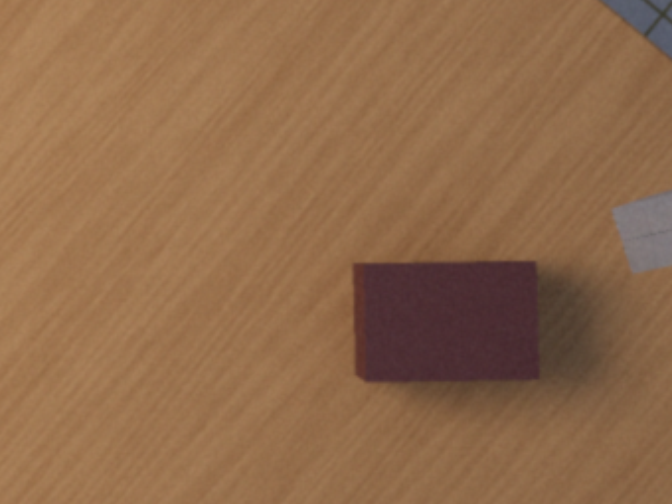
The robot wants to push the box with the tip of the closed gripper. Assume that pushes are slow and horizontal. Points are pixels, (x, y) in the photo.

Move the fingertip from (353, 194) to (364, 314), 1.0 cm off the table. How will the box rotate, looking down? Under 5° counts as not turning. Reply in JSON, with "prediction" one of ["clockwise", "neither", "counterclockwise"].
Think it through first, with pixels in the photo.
In the photo, it goes mostly down.
The center of mass is at (443, 319). Projected to the push's height, it's at (438, 318).
The push's line passes left of the center of mass.
Pushing down, left of the center of mass, turns it counterclockwise.
Answer: {"prediction": "counterclockwise"}
